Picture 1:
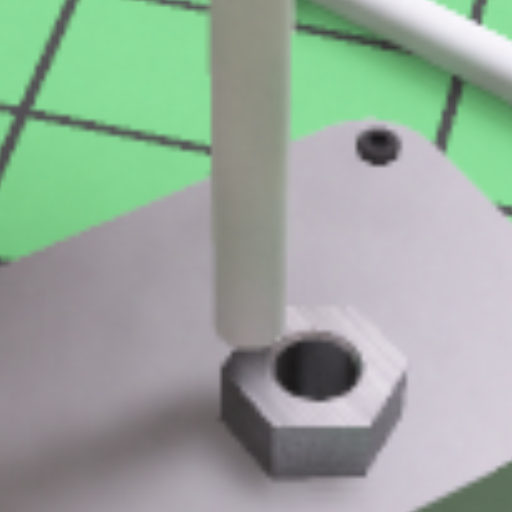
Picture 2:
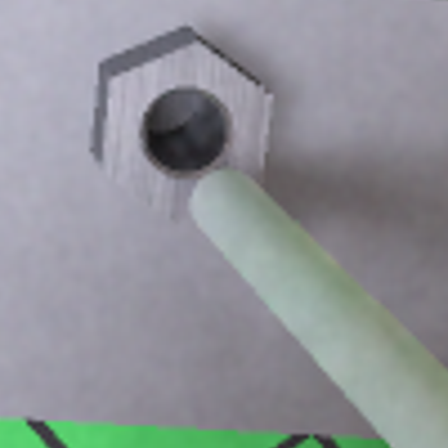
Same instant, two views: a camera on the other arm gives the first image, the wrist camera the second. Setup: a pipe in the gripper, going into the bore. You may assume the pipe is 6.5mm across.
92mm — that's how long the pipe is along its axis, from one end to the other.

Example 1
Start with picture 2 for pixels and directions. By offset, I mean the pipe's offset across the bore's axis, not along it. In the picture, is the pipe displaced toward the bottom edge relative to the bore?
Yes
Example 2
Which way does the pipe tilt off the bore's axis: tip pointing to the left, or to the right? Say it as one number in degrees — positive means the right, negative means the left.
-3
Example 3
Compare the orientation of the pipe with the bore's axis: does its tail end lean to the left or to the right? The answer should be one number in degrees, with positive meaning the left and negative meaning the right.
-3
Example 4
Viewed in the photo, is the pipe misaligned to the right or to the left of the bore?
Right
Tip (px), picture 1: (249, 321)
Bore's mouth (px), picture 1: (315, 365)
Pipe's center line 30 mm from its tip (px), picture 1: (250, 75)
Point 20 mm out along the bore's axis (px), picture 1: (329, 203)
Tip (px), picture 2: (225, 203)
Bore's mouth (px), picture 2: (187, 134)
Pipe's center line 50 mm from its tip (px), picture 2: (394, 381)
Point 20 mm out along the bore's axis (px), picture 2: (227, 192)
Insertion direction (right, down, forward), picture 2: [-0.33, -0.39, 0.86]
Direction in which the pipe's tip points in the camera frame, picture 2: [-0.38, -0.37, 0.85]
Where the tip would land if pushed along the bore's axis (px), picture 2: (220, 195)
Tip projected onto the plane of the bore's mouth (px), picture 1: (248, 343)
